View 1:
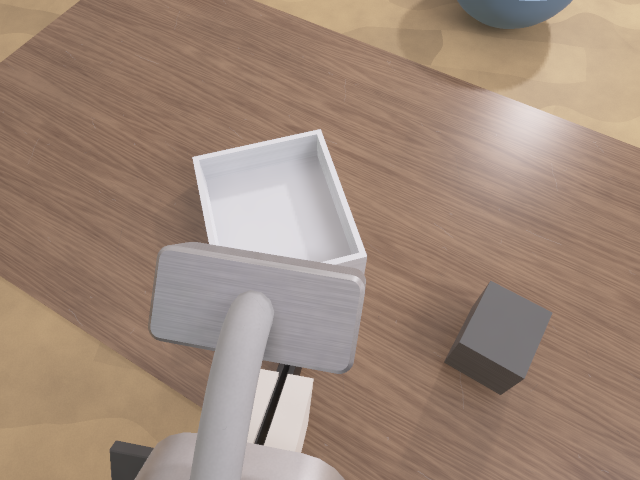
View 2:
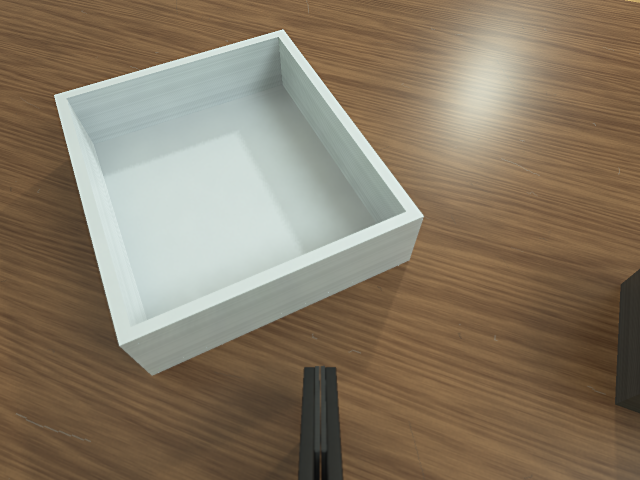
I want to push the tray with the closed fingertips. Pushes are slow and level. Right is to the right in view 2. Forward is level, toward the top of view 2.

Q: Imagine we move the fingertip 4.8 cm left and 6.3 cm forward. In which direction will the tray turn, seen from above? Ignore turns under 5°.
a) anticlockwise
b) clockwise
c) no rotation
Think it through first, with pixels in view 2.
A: The push goes from [320, 400] to [187, 223].
In view 2, it goes mostly up.
The center of mass is at [229, 183].
The push's line passes left of the center of mass.
Pushing up, left of the center of mass, turns it clockwise.
Answer: b
